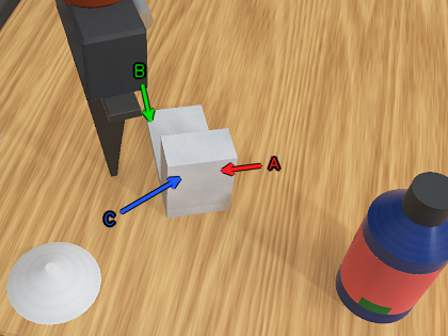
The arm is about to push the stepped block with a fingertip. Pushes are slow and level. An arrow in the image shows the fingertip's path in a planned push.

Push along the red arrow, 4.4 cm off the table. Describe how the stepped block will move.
It slides, and turns clockwise by about 10° (seen from above).
